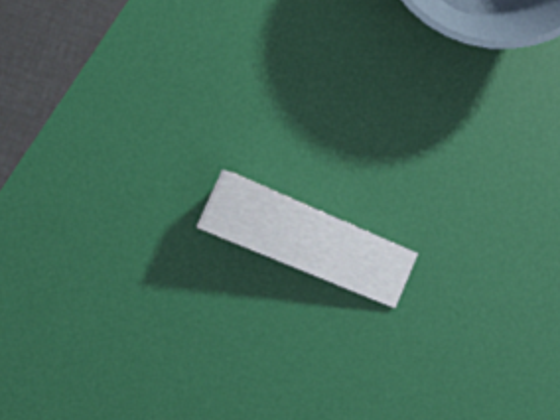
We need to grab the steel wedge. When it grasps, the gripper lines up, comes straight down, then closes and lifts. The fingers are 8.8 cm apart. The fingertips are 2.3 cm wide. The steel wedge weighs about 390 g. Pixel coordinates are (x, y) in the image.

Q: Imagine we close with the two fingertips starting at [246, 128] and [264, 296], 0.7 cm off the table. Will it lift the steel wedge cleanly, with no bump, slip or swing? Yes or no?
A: Yes
